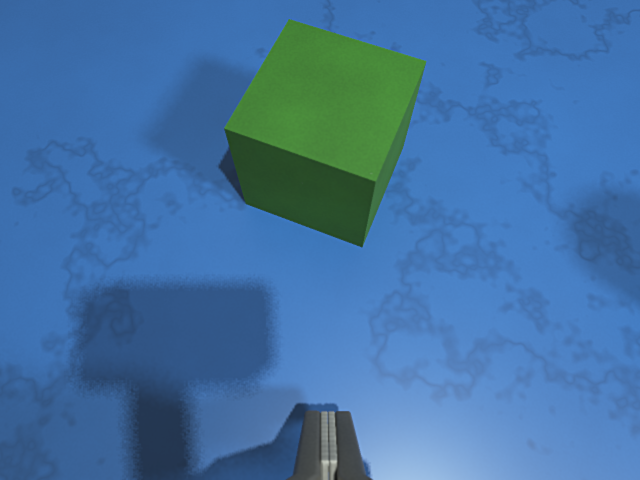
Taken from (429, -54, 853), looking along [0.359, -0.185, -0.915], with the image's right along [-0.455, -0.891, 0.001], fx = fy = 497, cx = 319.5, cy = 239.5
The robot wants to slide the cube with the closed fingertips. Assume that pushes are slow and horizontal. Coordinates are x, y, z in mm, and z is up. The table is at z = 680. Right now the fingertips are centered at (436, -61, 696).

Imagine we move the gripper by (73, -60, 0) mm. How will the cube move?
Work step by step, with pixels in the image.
The push goes from (327, 425) to (380, 161).
In the image, it goes mostly up.
The center of mass is at (327, 139). Projected to the push's height, it's at (327, 152).
The push's line passes right of the center of mass.
Pushing up, right of the center of mass, turns it counterclockwise.
Answer: It slides, and turns counterclockwise by about 35° (seen from above).

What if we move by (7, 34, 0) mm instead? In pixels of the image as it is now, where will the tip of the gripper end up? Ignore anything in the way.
(212, 461)

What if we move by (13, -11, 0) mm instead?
(338, 368)

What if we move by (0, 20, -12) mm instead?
(270, 459)
